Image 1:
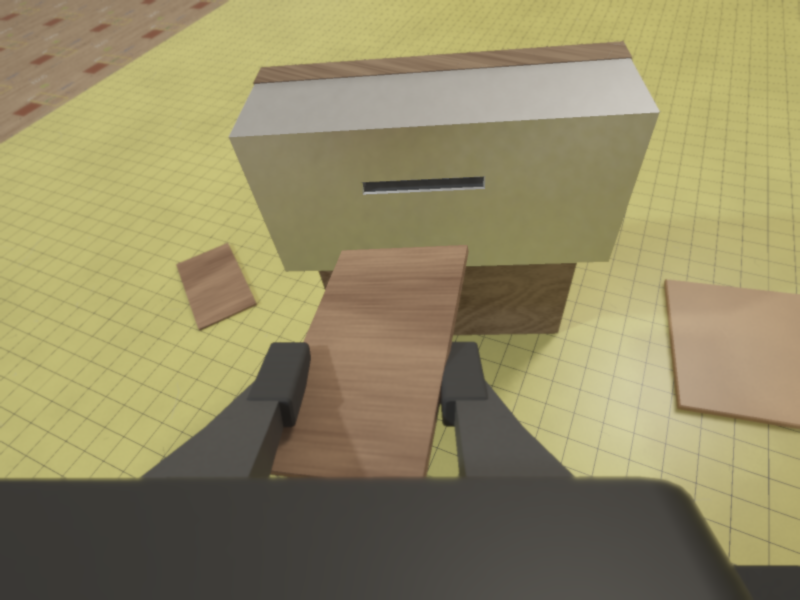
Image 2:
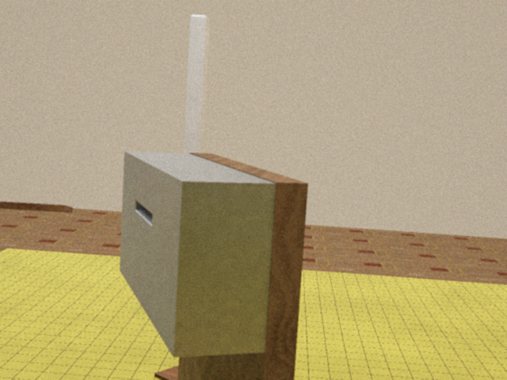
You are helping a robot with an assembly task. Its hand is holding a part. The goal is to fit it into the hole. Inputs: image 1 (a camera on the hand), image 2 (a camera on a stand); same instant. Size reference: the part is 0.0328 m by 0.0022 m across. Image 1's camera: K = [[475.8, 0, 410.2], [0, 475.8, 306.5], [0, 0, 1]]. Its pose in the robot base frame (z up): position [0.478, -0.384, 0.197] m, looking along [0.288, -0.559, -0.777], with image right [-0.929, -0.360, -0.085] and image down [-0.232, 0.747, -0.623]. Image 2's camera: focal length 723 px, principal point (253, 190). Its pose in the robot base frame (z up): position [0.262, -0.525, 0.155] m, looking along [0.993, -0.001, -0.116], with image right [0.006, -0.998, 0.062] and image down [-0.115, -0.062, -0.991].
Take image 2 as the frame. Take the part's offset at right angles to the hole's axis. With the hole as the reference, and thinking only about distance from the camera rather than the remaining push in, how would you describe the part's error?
Further from the camera than the target

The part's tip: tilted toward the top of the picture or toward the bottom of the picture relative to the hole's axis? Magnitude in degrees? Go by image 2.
2.7° down

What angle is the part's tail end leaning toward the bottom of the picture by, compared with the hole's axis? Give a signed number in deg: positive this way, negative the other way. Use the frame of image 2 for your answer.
-2.7

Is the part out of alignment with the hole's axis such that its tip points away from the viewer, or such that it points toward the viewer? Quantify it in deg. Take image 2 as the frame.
9.2° toward

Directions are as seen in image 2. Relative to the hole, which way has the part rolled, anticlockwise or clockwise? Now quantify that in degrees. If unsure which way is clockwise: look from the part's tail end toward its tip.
9.5° anticlockwise

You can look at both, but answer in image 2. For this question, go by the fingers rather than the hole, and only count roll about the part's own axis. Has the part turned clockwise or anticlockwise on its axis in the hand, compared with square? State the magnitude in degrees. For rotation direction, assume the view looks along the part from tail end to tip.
14.2° anticlockwise
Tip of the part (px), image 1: (403, 250)
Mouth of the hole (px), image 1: (422, 185)
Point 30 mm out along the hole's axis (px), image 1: (420, 262)
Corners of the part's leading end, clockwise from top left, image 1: (342, 249), (467, 244), (468, 251), (345, 256)
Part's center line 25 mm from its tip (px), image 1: (378, 329)
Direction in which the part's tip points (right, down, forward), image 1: [0.20, -0.76, 0.62]
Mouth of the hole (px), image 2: (143, 212)
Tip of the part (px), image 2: (69, 209)
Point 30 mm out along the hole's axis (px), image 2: (57, 211)
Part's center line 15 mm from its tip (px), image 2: (25, 206)
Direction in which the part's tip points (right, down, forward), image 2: [0.98, 0.06, 0.17]
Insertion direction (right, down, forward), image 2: [0.95, 0.02, 0.32]
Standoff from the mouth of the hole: 25.8 mm
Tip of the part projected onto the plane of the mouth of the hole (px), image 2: (141, 210)
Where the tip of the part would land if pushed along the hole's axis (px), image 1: (407, 186)
